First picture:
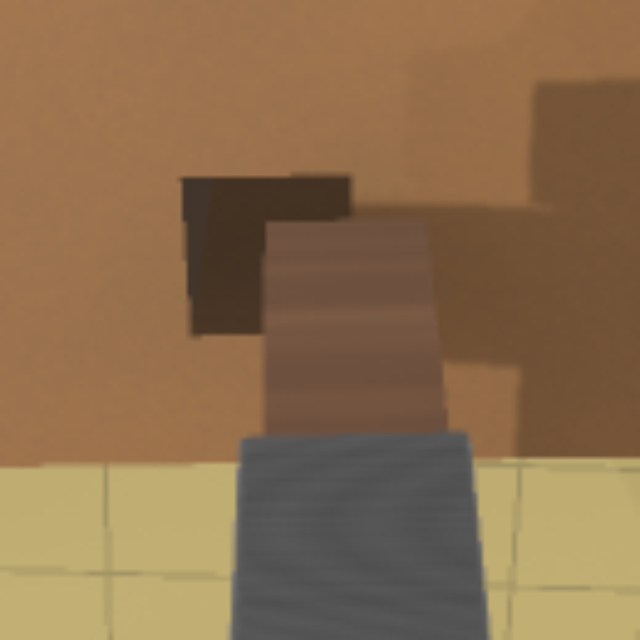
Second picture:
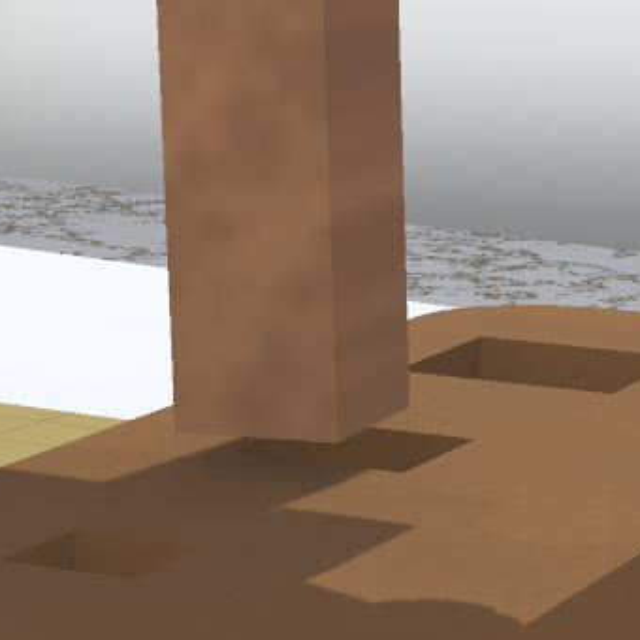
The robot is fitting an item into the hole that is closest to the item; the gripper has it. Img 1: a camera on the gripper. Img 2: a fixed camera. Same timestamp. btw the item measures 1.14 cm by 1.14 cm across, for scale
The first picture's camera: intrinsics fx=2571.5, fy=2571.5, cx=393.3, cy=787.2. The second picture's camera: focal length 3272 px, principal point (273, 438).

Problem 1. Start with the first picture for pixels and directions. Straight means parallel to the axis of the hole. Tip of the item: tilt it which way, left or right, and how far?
2° to the right
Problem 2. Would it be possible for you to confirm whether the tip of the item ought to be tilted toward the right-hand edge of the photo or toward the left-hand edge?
It ought to be tilted toward the right-hand edge.
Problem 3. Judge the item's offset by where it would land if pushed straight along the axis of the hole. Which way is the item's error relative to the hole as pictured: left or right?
Right
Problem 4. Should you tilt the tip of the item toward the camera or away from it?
away
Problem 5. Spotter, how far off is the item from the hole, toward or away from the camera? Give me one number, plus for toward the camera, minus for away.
-1.4 mm
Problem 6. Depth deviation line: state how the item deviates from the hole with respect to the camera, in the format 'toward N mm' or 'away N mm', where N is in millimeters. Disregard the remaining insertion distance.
away 1.4 mm
